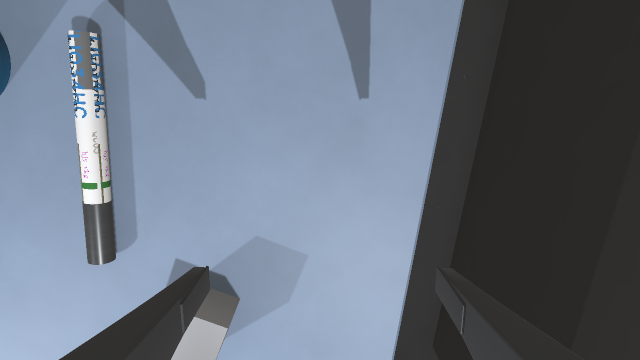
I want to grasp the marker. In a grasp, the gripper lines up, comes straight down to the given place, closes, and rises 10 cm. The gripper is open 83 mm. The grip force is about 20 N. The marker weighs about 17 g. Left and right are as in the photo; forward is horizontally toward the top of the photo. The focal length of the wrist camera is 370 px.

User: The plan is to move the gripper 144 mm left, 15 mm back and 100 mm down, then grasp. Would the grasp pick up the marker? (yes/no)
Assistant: yes

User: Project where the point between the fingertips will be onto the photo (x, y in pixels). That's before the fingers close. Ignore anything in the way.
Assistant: (98, 225)

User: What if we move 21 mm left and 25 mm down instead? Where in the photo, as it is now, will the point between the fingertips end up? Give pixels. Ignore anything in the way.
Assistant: (273, 251)

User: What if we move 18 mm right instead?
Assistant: (372, 278)
